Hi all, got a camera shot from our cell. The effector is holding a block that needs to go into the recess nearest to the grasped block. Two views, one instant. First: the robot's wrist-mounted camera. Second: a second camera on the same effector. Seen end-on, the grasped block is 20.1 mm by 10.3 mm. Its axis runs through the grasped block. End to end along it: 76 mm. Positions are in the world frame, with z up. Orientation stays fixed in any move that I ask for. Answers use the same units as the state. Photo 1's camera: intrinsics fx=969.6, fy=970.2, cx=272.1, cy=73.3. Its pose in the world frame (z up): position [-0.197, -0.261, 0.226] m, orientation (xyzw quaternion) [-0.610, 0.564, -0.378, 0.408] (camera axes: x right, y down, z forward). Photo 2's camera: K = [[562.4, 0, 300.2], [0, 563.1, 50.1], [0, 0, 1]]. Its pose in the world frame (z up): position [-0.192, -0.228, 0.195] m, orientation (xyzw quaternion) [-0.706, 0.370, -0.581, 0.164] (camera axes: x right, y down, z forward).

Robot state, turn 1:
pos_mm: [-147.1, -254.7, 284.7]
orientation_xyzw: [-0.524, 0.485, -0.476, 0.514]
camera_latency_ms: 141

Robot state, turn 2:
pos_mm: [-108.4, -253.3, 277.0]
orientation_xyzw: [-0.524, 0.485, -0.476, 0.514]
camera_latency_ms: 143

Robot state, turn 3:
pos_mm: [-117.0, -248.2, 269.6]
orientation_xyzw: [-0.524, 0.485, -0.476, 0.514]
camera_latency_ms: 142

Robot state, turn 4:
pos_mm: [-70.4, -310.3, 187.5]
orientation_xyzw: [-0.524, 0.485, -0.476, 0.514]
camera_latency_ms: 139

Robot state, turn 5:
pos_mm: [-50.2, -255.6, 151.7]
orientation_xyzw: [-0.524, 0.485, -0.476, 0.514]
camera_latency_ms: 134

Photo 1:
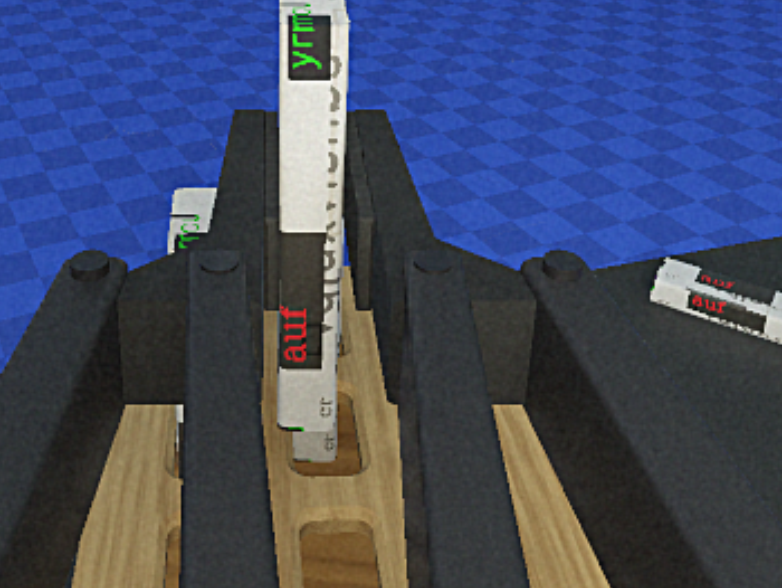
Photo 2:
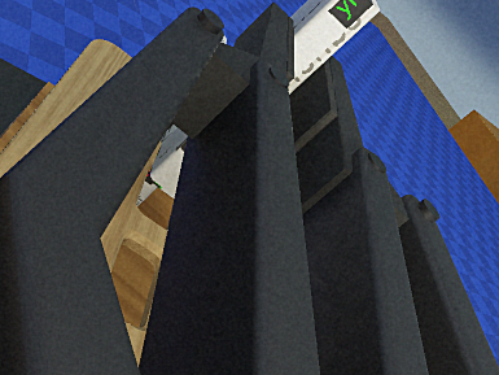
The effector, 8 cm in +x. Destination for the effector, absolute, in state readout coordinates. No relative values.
[29.8, -255.6, 151.7]
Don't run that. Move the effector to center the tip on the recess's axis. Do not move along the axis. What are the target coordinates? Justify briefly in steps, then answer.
Now at [-50.2, -255.6, 151.7]
Move by [-0.3, -3.9, 0.0]
x: -50.2 - 0.3 = -50.5
y: -255.6 - 3.9 = -259.5
z: 151.7 + 0.0 = 151.7
Final answer: [-50.5, -259.5, 151.7]
